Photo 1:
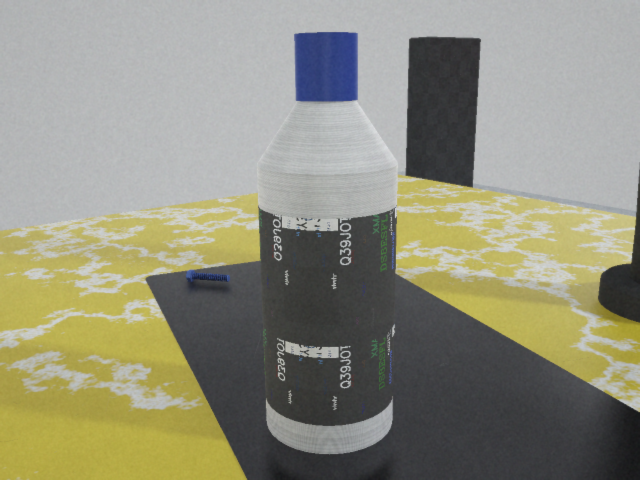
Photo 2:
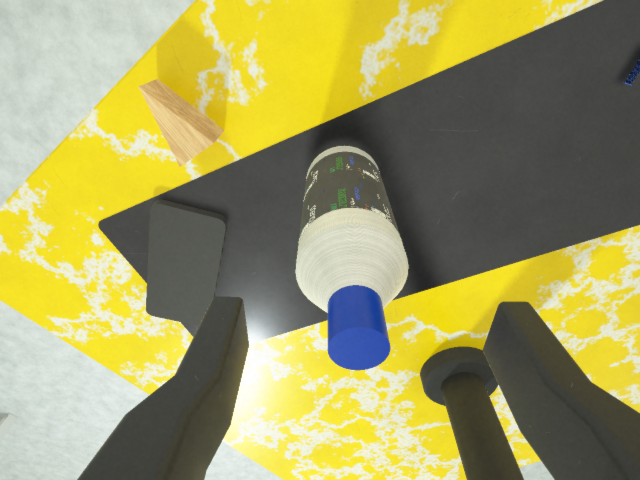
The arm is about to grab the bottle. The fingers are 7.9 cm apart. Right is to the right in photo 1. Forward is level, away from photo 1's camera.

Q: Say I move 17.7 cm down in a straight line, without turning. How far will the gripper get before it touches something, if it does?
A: About 12.5 cm
